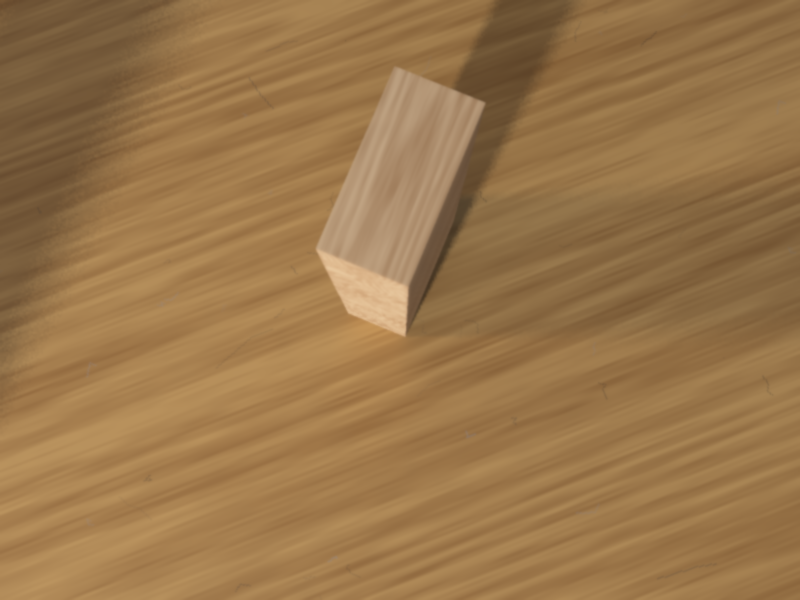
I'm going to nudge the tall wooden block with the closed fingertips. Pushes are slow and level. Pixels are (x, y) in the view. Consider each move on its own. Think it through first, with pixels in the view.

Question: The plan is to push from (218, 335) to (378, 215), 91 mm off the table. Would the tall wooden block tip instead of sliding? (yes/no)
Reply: Center of mass: (401, 231)
The push is 91 mm up, and the edge of the base is 21 mm past the center of mass.
Tipping takes table friction over about 0.2, and most tables have more.
Answer: yes

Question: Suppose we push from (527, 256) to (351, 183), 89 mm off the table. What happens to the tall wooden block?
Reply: Center of mass: (401, 231)
The push is 89 mm up, and the edge of the base is 9 mm past the center of mass.
Tipping takes table friction over about 0.1, and most tables have more.
Answer: It starts to tip over.
